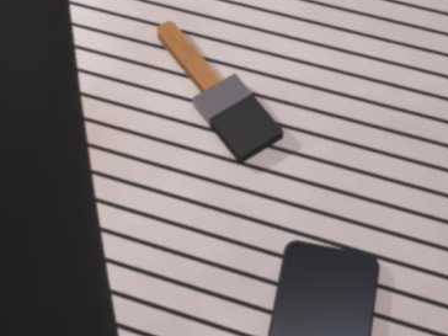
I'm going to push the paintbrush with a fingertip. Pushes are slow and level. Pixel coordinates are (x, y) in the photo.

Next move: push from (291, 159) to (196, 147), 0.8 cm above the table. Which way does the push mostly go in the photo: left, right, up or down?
left

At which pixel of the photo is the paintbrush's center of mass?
(218, 94)

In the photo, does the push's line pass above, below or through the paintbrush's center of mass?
Below it

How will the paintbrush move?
It slides, and turns clockwise by about 30° (seen from above).
